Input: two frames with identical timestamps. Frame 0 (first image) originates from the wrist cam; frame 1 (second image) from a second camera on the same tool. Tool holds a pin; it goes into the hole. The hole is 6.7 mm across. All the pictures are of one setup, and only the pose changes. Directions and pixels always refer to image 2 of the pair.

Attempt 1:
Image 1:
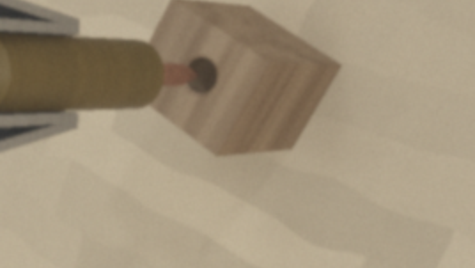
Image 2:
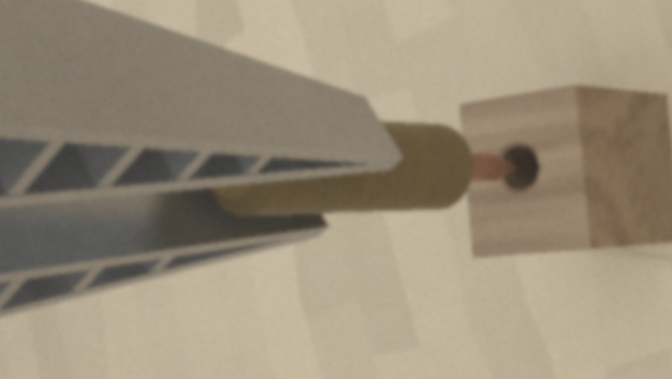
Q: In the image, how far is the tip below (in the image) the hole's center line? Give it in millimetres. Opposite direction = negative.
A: 0.0
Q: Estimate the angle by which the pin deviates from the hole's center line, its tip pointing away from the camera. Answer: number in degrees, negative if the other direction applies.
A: 0
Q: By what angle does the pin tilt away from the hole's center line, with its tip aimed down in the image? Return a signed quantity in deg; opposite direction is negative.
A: 0
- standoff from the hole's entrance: 0.7 mm

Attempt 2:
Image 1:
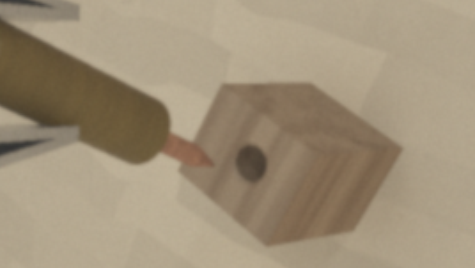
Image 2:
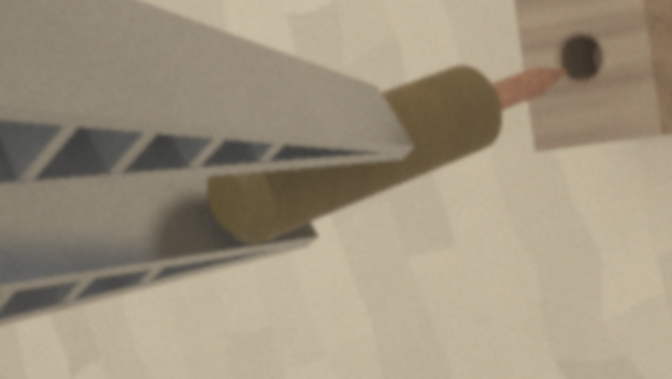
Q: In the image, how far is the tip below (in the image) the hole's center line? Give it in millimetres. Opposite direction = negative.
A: 1.6
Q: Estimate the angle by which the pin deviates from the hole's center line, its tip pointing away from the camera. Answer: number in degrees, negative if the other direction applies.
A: -15
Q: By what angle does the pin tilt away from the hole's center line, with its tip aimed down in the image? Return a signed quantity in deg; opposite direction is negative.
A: -12
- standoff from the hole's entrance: 7.8 mm

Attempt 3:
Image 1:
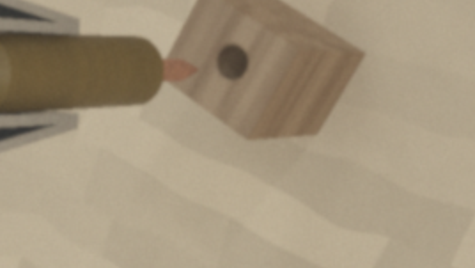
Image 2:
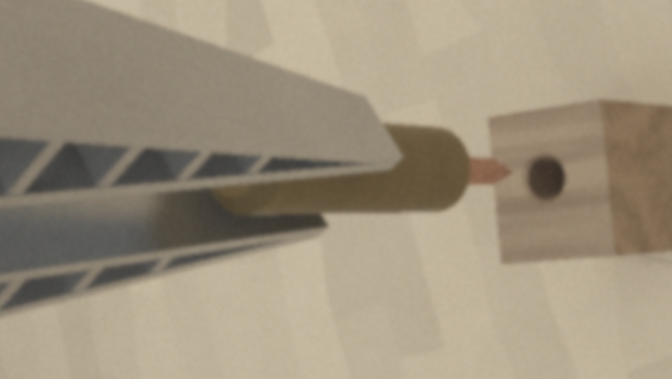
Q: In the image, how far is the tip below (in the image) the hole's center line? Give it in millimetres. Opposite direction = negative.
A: -0.9
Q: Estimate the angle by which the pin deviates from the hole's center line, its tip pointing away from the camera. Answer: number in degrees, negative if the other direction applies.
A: 1
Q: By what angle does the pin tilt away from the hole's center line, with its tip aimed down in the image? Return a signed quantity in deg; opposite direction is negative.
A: 1
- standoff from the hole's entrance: 12.0 mm
